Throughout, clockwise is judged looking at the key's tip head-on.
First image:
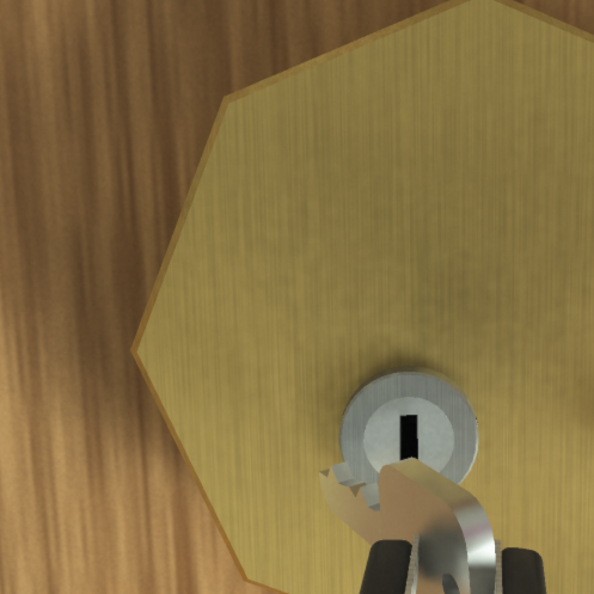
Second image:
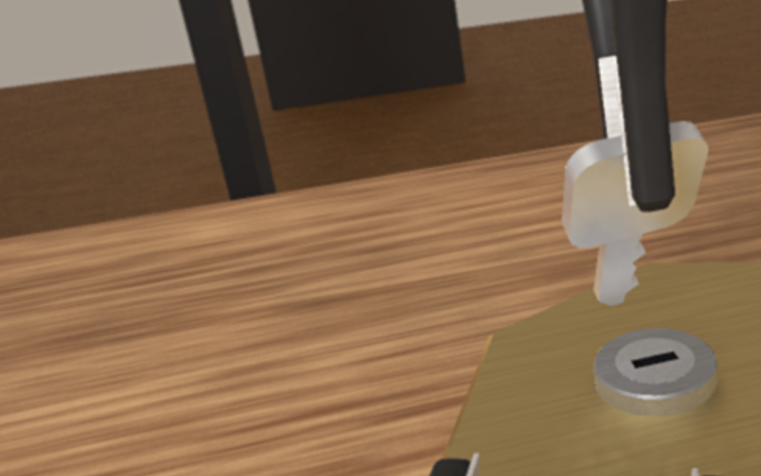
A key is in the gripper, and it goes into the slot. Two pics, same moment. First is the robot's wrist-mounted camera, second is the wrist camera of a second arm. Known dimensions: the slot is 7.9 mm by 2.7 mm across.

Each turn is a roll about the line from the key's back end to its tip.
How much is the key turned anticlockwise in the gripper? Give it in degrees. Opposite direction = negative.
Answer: -9
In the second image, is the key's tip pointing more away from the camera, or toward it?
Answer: Away
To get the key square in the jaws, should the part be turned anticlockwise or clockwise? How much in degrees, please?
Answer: Anticlockwise, 9°
